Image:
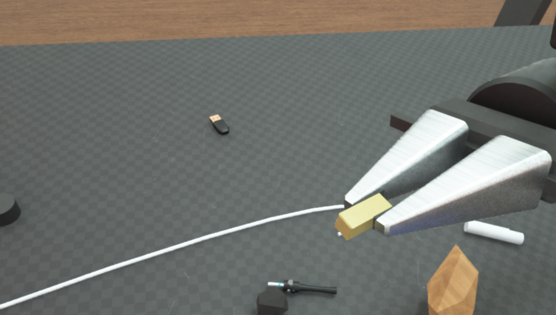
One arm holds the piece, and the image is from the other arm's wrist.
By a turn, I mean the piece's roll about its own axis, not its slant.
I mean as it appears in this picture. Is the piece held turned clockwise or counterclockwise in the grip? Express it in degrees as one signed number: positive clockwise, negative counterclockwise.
19
